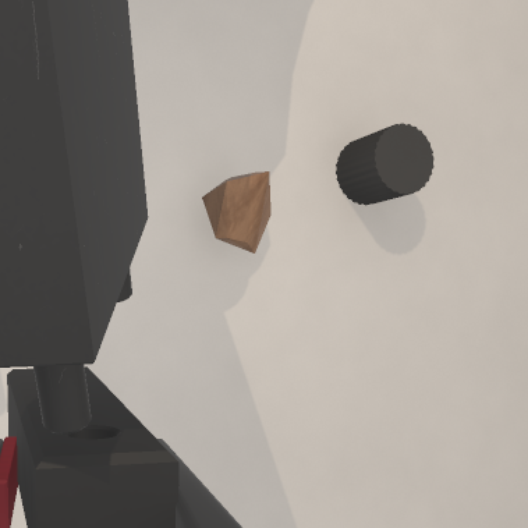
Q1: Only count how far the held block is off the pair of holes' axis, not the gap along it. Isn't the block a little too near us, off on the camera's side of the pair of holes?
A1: Yes
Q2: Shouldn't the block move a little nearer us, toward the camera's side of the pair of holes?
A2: No
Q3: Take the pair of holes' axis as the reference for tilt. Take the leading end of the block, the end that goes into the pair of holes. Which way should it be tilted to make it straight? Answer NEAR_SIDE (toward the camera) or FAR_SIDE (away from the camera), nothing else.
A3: NEAR_SIDE
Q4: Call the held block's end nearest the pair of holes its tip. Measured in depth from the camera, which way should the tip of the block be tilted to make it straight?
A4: Toward the camera
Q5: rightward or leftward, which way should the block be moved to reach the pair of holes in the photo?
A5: leftward
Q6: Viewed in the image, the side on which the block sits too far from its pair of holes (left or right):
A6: Right
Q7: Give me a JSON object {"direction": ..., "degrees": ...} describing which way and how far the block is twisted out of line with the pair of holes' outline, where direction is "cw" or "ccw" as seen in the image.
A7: {"direction": "cw", "degrees": 19}
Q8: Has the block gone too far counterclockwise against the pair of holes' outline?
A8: No
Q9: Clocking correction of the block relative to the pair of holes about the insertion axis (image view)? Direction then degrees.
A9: CCW 19 deg
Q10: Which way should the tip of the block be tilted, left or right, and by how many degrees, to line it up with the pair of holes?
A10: Left, 7 degrees
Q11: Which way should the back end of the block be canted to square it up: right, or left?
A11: It should be canted right.
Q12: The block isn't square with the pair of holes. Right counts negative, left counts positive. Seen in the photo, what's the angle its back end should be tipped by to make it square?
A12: -7°
